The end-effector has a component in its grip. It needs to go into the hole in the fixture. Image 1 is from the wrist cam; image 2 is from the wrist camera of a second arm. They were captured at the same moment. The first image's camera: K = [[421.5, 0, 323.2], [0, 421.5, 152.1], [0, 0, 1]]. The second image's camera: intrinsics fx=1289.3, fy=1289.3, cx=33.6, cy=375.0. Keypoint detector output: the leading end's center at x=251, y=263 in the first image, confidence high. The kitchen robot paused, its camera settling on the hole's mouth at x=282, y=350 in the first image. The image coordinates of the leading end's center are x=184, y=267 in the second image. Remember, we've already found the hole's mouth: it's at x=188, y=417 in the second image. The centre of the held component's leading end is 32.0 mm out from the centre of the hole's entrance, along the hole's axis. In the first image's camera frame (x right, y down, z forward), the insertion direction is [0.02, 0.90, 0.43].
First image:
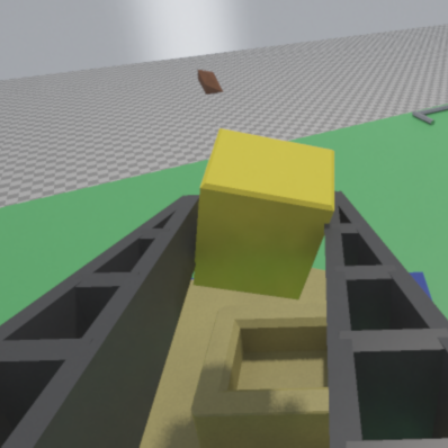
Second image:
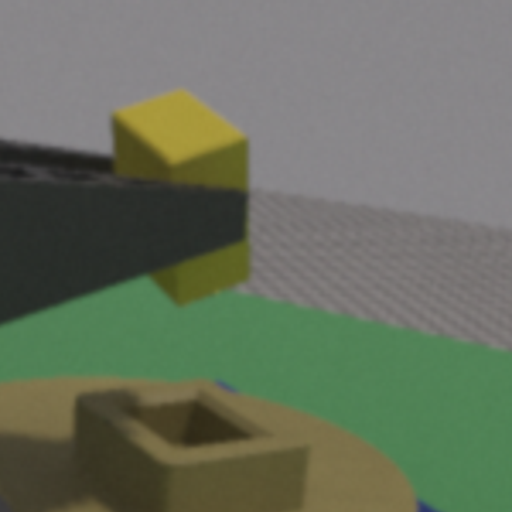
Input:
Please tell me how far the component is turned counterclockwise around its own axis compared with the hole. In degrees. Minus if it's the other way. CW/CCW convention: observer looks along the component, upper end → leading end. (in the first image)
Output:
0
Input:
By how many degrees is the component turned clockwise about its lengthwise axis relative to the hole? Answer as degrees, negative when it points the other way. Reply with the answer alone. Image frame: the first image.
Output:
0
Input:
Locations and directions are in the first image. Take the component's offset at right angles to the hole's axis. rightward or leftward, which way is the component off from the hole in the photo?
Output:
leftward
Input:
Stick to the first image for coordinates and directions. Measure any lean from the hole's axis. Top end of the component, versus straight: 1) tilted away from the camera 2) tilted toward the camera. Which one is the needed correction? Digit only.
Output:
1
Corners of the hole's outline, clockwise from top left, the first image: x=239, y=323, x=330, y=321, x=332, y=382, x=226, y=385
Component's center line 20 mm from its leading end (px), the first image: x=263, y=212
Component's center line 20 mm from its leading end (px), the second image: x=180, y=186
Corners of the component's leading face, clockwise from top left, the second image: x=126, y=254, x=189, y=231, x=245, y=282, x=179, y=307
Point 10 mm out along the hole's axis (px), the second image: x=191, y=373
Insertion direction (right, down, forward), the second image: [-0.04, 0.95, 0.32]
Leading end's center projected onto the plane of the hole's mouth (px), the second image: x=174, y=408
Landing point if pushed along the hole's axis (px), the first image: x=262, y=352
